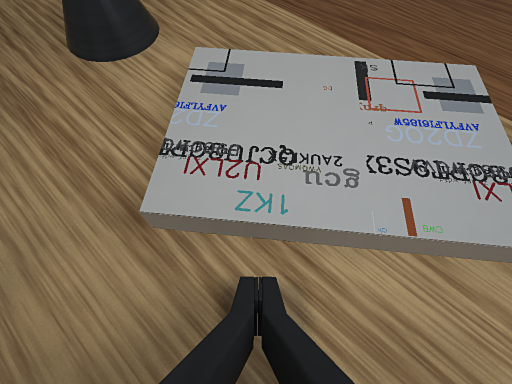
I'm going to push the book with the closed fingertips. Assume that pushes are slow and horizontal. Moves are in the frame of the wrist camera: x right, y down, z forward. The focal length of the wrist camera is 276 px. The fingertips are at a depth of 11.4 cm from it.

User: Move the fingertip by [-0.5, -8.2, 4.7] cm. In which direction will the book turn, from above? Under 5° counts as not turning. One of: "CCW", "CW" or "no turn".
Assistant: CW
